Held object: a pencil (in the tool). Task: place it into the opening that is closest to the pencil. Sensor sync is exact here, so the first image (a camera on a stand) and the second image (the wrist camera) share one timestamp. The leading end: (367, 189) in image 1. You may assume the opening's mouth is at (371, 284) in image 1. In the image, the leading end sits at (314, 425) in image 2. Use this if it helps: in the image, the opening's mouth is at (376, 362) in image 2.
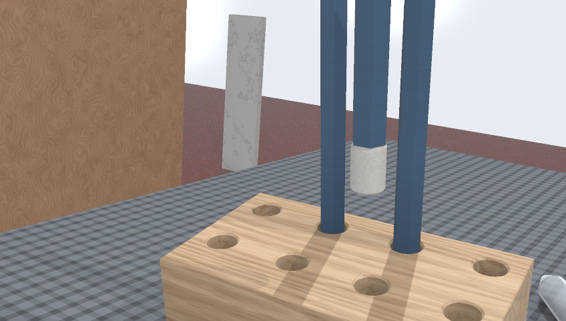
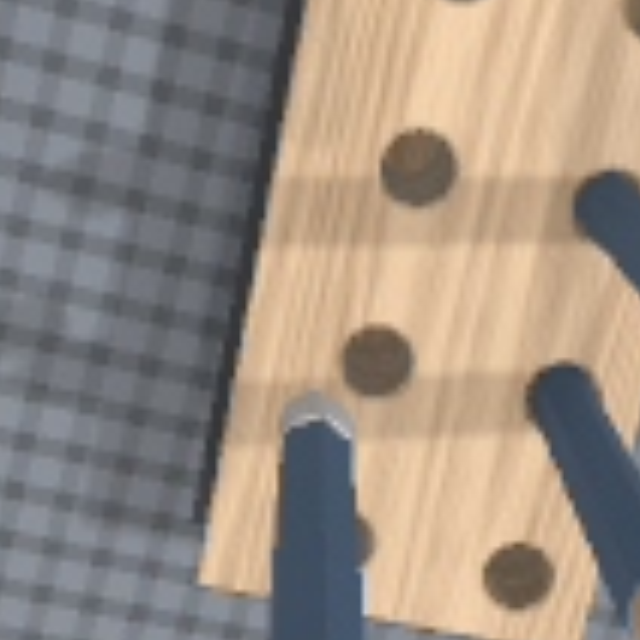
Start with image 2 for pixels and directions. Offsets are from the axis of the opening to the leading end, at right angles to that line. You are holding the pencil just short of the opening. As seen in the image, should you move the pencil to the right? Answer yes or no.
Yes

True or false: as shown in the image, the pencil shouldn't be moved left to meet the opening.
True

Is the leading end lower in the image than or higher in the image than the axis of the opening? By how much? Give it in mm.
0.0 mm
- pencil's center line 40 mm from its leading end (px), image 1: (371, 54)
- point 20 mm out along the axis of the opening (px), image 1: (373, 230)
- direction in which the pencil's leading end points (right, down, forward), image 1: [0.02, 0.93, 0.37]
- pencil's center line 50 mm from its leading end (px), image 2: (315, 539)
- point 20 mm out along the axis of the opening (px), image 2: (380, 393)
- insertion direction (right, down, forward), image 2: [0.00, -0.37, 0.93]
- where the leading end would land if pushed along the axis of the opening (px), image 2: (314, 362)
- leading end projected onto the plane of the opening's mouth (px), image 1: (364, 300)
